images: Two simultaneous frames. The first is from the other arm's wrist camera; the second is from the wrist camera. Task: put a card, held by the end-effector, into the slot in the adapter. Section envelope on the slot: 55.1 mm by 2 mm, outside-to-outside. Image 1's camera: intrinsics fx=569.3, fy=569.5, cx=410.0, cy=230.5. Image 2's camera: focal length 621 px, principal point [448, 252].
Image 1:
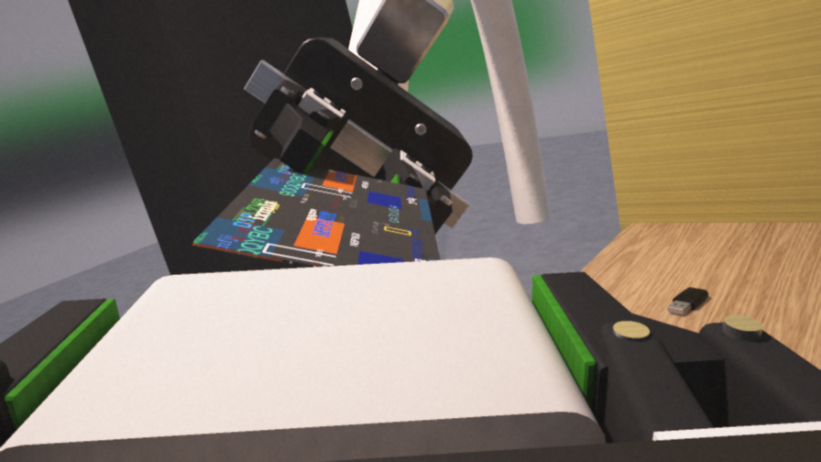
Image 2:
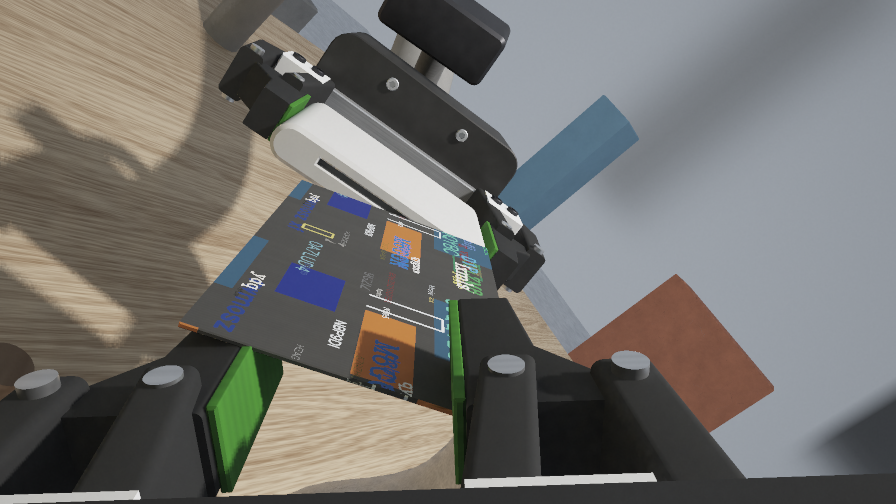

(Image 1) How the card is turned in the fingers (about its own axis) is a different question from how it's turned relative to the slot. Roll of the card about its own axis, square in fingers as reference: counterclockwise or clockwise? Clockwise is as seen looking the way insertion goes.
clockwise
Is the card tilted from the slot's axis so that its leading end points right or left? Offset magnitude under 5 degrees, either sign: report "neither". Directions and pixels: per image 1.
neither
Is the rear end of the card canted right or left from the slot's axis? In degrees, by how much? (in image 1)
right, 1 degree
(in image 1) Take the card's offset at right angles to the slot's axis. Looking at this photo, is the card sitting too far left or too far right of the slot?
It's sitting too far right.
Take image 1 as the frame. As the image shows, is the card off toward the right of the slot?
Yes
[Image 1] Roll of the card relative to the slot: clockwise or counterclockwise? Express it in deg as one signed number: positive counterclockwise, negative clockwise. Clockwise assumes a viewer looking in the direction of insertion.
+15
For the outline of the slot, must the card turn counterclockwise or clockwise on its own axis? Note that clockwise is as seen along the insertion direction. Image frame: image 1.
clockwise
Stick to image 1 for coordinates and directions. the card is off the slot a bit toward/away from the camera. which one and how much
toward, 2 mm
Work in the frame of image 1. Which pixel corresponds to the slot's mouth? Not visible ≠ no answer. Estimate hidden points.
[309, 288]
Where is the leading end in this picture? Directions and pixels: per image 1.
[322, 268]
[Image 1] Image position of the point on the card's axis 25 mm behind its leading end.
[333, 230]
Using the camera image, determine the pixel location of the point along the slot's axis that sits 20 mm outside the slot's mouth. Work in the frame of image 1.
[320, 252]
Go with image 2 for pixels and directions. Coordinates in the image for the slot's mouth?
[399, 217]
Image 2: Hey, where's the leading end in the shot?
[396, 215]
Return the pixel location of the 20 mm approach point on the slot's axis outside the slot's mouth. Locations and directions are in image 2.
[396, 239]
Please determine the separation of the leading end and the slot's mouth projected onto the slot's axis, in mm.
7 mm
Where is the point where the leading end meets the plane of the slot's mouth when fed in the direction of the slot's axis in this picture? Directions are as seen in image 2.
[397, 209]
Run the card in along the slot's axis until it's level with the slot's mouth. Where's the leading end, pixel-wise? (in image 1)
[318, 281]
